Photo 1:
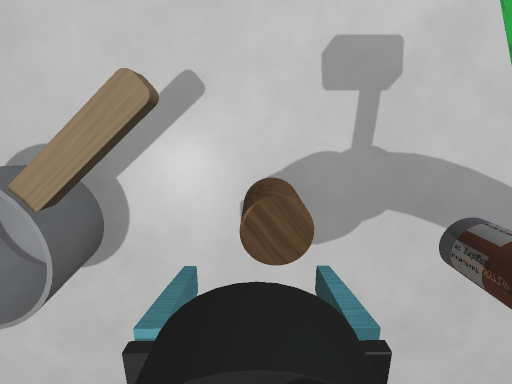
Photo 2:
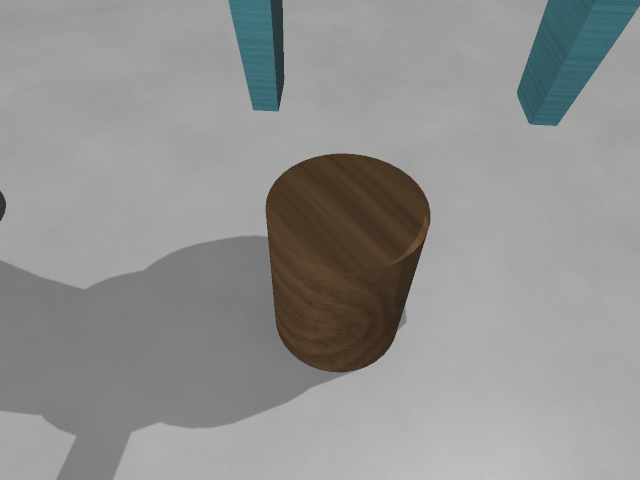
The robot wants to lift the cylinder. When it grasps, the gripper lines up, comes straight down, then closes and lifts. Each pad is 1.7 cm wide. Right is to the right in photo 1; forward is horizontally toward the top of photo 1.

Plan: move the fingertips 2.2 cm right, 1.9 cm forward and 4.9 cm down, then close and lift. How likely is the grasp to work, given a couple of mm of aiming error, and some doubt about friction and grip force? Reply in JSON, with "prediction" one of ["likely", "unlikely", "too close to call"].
{"prediction": "too close to call"}

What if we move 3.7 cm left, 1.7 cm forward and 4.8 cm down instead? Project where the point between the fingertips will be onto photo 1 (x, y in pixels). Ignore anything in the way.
(206, 221)

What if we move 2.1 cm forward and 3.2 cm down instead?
(256, 223)

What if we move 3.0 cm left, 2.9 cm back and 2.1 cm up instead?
(199, 350)

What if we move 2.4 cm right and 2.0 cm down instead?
(292, 260)

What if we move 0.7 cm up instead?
(256, 285)

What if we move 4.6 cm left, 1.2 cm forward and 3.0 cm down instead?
(188, 237)

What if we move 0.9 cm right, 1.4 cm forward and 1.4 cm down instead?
(271, 245)

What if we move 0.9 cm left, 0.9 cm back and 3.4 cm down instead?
(243, 262)
